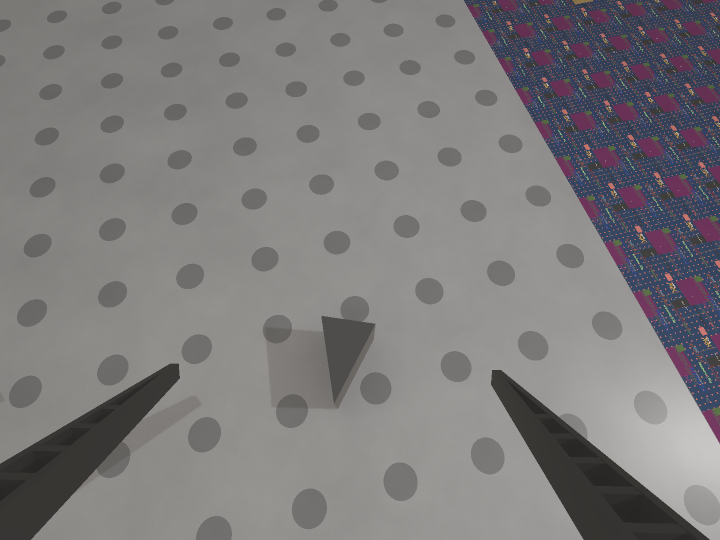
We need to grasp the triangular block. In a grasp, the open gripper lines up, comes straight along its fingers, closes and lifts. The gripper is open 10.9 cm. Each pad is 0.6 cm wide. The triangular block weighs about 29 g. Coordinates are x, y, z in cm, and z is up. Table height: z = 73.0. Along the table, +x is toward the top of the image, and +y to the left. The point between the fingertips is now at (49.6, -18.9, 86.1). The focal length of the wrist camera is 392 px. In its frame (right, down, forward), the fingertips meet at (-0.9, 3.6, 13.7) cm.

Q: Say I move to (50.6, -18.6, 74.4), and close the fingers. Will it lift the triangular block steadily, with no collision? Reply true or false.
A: true

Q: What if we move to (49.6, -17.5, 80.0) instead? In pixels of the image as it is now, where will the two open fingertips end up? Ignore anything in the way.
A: (203, 392) and (424, 396)

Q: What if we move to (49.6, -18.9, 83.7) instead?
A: (204, 381) and (473, 386)

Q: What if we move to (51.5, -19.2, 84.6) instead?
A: (211, 328) and (481, 332)

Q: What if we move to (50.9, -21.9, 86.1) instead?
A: (267, 332) and (569, 338)
